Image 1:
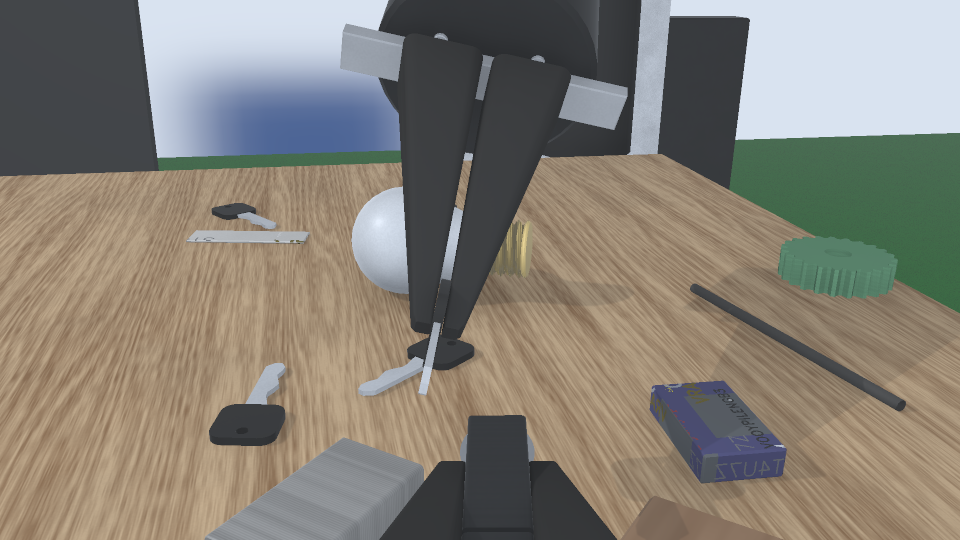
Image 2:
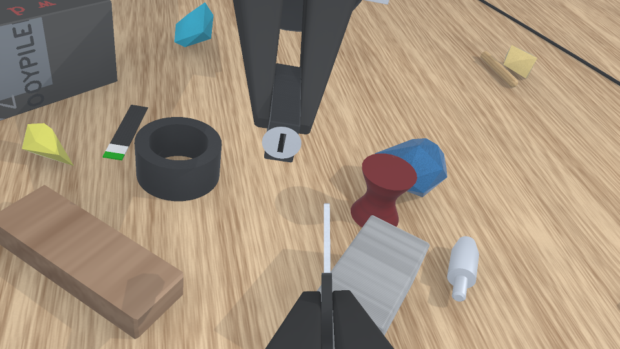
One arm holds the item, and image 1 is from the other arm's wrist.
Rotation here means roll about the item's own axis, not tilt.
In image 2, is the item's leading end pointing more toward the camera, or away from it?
away
